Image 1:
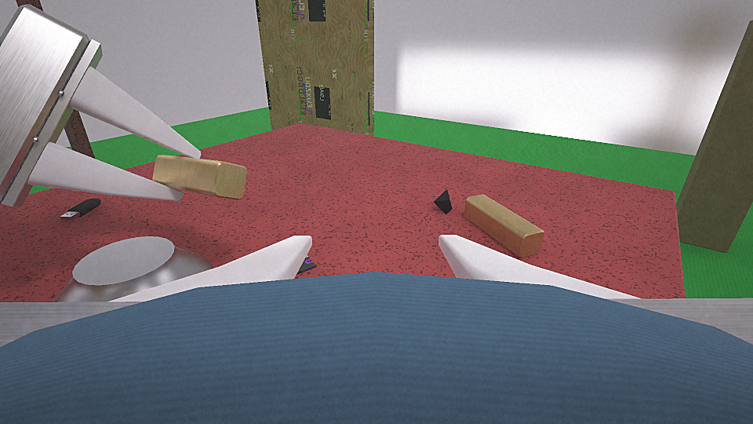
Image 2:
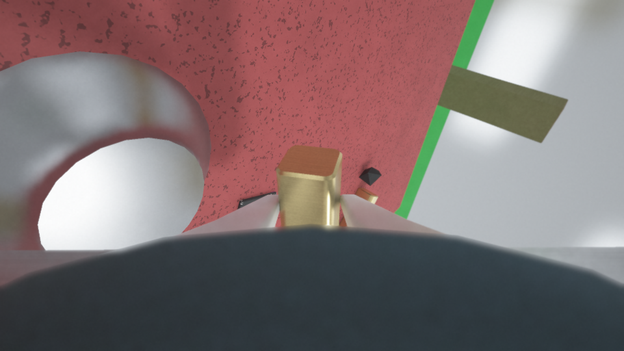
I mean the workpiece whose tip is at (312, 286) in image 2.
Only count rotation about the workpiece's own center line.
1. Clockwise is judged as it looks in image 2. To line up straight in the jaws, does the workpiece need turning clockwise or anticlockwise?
anticlockwise
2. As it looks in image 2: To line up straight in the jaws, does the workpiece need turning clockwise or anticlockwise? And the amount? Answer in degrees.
14 degrees anticlockwise
